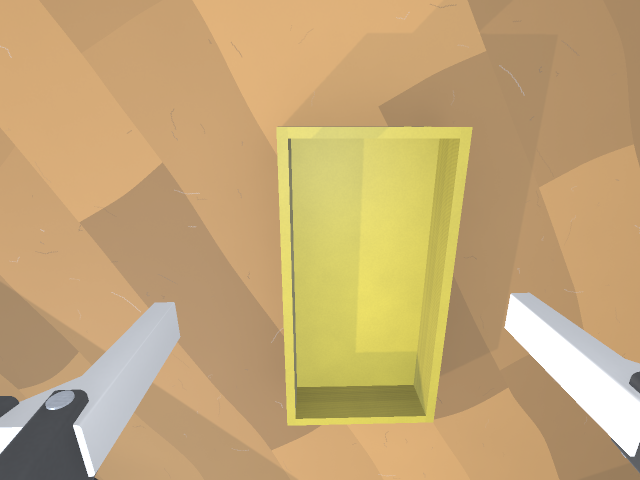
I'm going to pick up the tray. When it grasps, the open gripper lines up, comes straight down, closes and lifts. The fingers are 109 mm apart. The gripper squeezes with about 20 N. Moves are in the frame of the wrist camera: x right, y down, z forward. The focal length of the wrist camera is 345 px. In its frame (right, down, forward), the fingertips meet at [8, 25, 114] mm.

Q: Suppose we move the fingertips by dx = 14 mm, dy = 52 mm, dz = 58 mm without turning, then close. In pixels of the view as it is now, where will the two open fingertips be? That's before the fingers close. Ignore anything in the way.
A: [254, 398] and [471, 391]

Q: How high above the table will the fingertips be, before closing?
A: 15 mm

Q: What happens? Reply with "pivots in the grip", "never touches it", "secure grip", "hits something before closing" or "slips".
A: secure grip

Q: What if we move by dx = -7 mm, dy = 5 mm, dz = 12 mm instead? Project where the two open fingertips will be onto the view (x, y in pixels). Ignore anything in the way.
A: [170, 326] and [469, 318]

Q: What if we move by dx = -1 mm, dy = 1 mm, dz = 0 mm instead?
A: [174, 321] and [504, 312]

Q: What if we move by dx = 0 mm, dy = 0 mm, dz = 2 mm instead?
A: [180, 318] and [503, 309]

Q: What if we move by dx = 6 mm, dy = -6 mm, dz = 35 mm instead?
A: [225, 286] and [477, 280]

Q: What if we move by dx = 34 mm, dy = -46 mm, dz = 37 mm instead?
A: [290, 195] and [537, 190]

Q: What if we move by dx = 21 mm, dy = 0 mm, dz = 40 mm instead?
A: [262, 299] and [505, 292]

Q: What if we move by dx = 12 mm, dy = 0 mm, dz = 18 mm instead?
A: [229, 309] and [513, 301]
